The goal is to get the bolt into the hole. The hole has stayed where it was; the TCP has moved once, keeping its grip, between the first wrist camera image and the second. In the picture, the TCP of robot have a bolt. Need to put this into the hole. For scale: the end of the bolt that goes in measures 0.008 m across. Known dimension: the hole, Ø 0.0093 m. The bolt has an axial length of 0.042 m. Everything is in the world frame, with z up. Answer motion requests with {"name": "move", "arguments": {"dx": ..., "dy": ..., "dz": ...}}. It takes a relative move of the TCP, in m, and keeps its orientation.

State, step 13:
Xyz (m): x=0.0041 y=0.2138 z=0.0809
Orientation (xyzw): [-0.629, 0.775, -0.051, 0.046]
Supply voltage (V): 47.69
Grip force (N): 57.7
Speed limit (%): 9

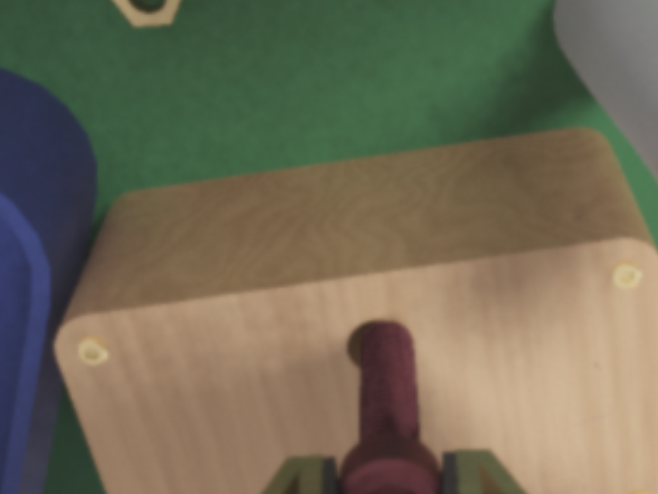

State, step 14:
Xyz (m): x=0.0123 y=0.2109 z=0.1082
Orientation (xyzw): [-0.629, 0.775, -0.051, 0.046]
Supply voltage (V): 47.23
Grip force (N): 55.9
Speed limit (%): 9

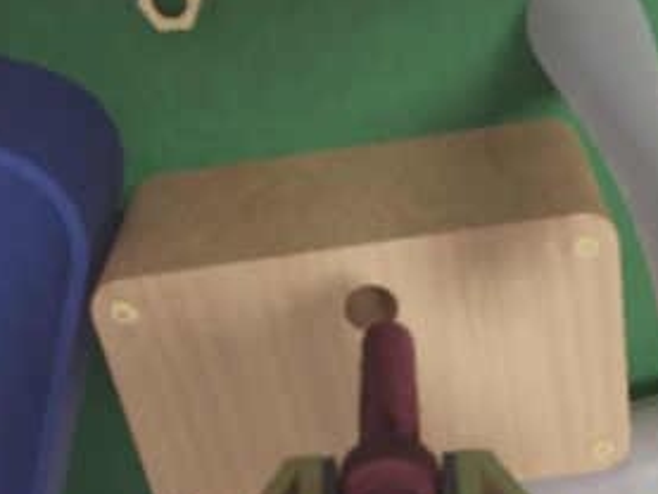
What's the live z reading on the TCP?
0.1082
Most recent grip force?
55.9 N
